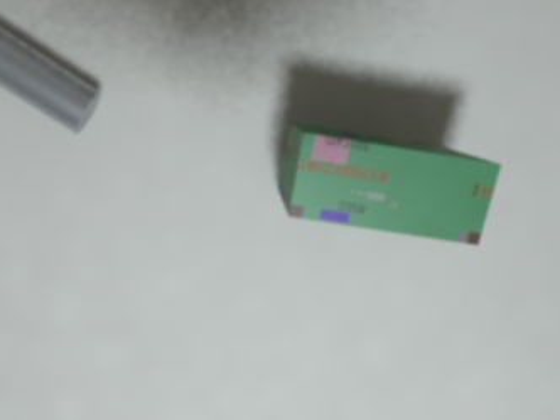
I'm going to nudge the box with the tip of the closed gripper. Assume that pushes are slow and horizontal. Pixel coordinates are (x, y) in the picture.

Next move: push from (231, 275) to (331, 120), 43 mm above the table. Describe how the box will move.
It slides, and turns clockwise by about 55° (seen from above).
